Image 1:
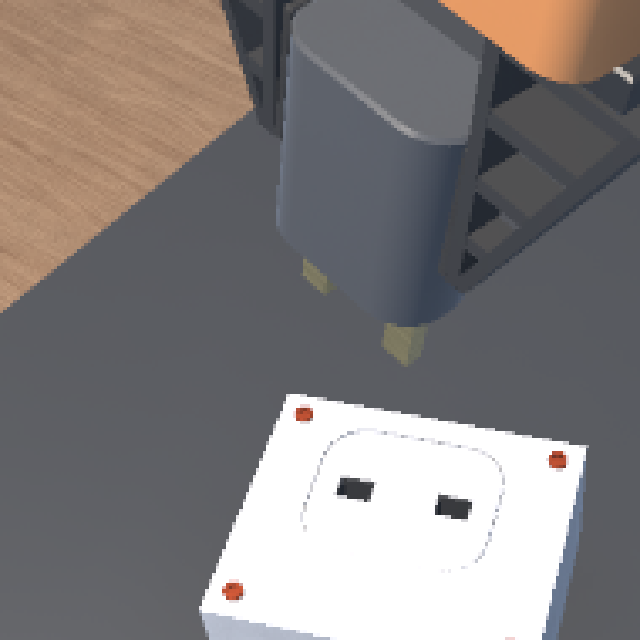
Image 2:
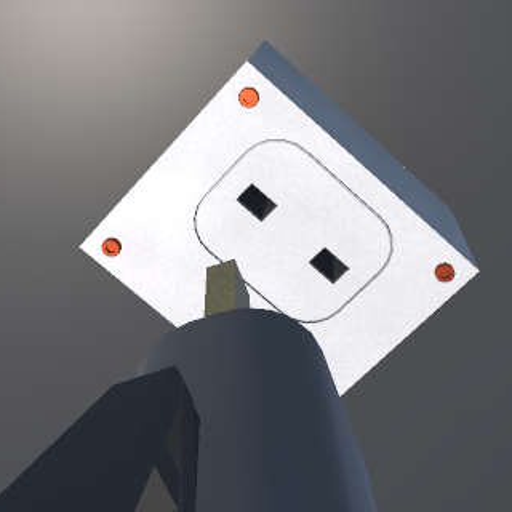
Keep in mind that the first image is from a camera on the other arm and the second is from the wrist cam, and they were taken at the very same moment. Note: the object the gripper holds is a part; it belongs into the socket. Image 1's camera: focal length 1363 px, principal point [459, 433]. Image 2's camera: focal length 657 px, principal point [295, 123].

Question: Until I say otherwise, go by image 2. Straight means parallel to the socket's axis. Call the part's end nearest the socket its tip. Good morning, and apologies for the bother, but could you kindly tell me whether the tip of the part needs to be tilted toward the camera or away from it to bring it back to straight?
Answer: Away
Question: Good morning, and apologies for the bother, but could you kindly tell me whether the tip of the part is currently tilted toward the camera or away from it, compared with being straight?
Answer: Toward
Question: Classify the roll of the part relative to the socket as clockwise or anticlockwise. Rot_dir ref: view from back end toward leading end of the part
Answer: Clockwise
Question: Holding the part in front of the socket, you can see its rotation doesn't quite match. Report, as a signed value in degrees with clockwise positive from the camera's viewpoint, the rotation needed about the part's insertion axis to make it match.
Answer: -30 degrees
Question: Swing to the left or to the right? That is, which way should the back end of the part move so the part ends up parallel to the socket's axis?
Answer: Left
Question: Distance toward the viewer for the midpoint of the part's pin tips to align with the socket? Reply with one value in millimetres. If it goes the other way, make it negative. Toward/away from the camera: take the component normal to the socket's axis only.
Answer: -6.1
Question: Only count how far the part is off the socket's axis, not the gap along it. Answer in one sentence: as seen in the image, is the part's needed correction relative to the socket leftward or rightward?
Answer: Its needed correction is rightward.
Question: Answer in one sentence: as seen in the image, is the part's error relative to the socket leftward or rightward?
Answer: Its error is leftward.
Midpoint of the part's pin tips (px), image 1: [360, 317]
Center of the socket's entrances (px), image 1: [403, 497]
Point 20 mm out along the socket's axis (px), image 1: [398, 442]
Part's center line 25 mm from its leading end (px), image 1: [375, 223]
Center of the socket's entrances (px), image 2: [293, 234]
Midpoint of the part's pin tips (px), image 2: [253, 340]
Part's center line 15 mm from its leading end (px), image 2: [258, 420]
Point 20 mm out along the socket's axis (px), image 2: [286, 276]
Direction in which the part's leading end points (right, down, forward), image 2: [-0.10, -0.35, 0.93]
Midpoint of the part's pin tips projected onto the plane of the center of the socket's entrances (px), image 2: [282, 206]
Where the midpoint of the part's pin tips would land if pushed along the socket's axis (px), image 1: [380, 480]
